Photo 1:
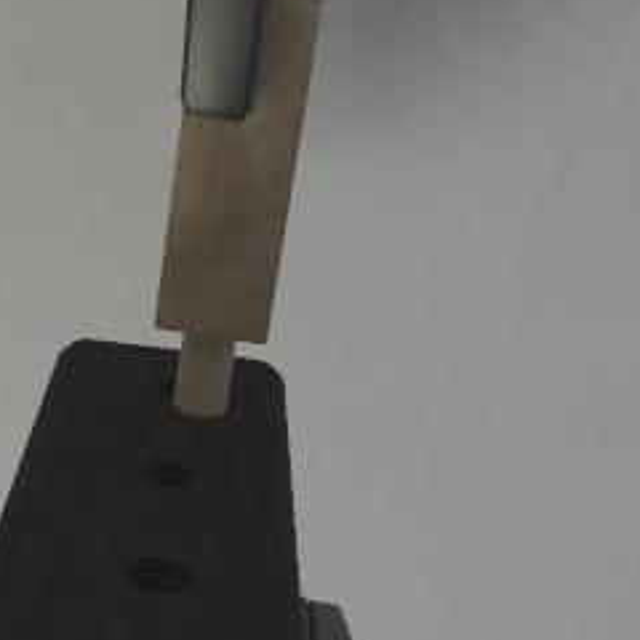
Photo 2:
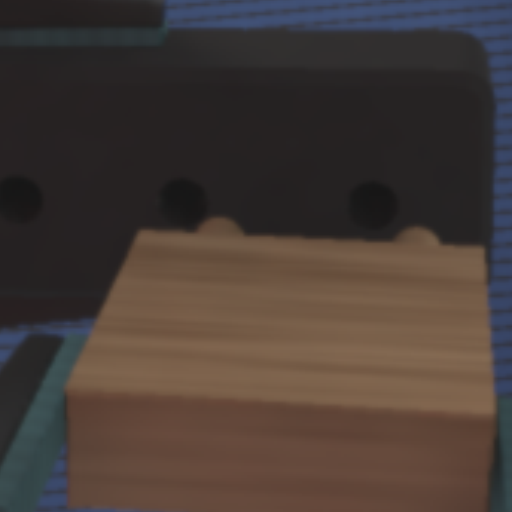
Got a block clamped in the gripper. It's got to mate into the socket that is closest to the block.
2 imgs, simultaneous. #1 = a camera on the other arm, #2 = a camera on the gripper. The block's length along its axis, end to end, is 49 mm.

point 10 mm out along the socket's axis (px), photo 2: (269, 234)

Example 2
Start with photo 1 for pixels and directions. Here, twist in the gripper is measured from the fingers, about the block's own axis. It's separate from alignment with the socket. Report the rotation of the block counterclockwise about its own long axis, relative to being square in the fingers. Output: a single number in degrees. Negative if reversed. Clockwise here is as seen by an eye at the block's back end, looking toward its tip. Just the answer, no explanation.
+6
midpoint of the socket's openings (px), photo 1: (176, 428)

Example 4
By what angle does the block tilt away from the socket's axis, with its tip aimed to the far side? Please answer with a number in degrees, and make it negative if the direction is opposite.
+1
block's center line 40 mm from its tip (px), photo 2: (286, 411)
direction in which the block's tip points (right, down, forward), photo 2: [0.07, -0.27, 0.96]

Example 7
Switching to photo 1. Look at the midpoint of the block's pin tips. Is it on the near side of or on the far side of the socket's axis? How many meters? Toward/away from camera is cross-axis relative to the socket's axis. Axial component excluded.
far side, 0.0057 m

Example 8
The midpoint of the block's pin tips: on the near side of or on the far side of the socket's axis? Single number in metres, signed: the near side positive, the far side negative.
-0.0057
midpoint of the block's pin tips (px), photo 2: (318, 243)
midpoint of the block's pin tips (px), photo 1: (205, 368)
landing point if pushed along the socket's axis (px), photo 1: (199, 412)
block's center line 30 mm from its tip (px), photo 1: (239, 136)

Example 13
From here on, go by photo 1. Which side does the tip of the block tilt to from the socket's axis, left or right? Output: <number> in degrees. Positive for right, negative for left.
-1

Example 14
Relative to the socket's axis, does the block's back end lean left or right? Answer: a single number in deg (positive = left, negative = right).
-1
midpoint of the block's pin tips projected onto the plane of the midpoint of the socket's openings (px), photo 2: (321, 224)
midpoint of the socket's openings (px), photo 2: (277, 204)
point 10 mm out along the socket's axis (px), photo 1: (185, 353)
